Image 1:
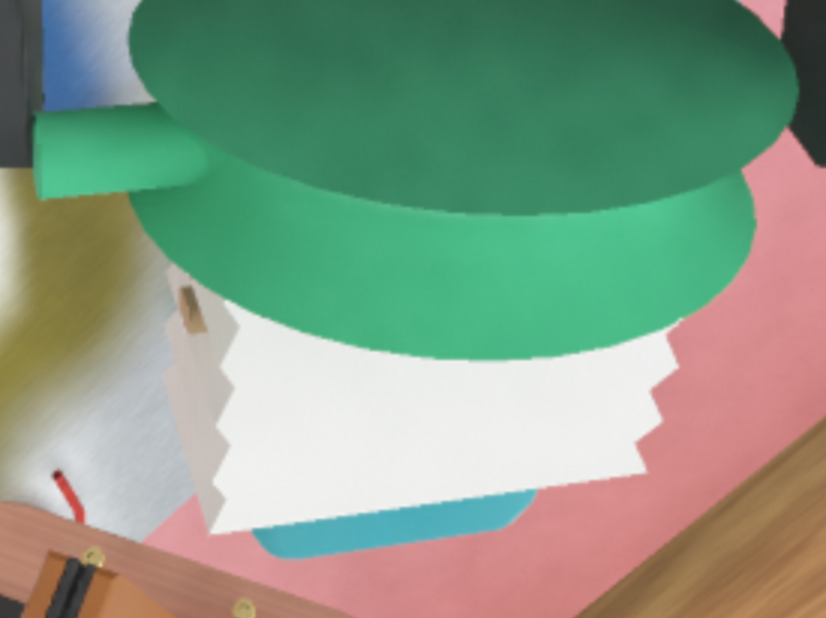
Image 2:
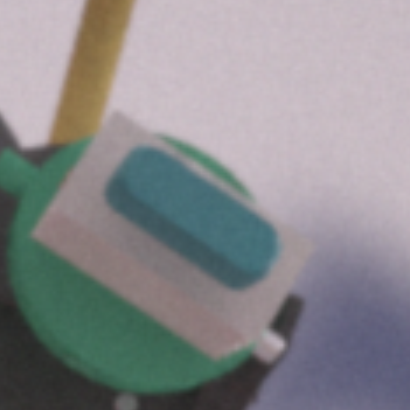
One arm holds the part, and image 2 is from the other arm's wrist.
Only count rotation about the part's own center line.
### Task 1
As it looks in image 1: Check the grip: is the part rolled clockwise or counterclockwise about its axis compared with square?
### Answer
Counterclockwise
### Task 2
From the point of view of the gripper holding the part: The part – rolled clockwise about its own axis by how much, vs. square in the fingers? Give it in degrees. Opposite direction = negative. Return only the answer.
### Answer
-12
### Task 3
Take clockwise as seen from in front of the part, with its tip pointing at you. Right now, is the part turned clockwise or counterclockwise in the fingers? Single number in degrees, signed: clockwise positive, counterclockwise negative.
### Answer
12
